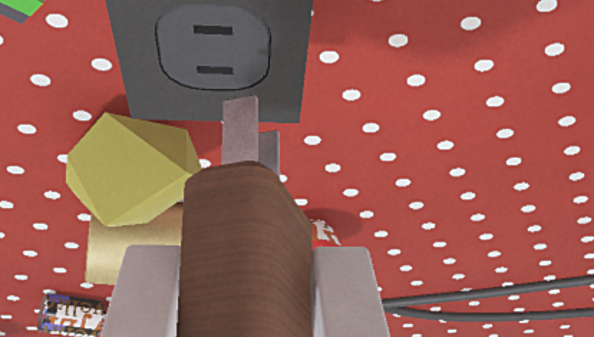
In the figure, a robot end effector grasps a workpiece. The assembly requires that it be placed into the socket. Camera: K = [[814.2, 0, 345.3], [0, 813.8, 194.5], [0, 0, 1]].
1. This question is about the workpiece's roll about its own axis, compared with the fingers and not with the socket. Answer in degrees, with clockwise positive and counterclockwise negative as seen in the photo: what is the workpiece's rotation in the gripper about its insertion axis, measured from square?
-20°

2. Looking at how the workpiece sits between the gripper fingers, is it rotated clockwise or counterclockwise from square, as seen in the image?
Counterclockwise

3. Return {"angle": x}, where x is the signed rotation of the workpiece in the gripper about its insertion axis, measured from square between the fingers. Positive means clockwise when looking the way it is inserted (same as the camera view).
{"angle": -20}

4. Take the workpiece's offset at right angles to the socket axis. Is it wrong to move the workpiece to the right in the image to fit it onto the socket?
Yes

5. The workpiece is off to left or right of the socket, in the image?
Right

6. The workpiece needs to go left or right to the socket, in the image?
Left

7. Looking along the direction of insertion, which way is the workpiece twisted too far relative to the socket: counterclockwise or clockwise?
counterclockwise

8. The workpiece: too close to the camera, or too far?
Too far

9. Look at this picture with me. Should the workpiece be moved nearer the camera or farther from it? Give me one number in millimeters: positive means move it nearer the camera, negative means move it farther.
+2.5 mm

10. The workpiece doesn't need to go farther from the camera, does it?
No, it doesn't.
